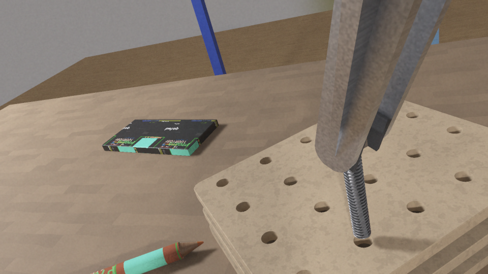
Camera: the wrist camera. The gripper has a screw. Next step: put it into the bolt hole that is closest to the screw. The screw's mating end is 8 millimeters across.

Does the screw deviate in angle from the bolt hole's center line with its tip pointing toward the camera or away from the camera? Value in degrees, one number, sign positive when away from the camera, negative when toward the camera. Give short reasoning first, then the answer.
If it were straight, the screw would be seen about 44° from end-on
It's seen about 44° from end-on
Its rear end leans 44 - 44 = 0°
=> 0
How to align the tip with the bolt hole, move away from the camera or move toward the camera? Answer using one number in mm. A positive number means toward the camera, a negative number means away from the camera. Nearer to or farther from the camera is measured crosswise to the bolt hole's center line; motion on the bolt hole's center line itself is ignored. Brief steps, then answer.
Tip at (362, 233), bolt hole at (363, 240)
Gap along the axis ≈ 4.6 mm
Pushed straight in, it lands at (363, 240)
Its miss has a component of 0.1 px away from the camera
Scale that way ≈ 1.68 px/mm
Offset = 0.1 / 1.68 = 0.1 mm
=> +0.1
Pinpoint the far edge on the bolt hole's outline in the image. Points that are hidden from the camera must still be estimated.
(362, 233)
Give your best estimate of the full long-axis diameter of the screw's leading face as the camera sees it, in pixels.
18 px
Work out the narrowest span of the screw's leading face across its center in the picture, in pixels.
13 px
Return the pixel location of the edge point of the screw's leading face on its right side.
(371, 232)
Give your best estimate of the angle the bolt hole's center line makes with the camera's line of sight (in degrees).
43°
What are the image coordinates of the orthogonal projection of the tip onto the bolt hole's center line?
(362, 233)
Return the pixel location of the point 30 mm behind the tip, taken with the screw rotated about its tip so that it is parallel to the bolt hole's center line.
(354, 180)
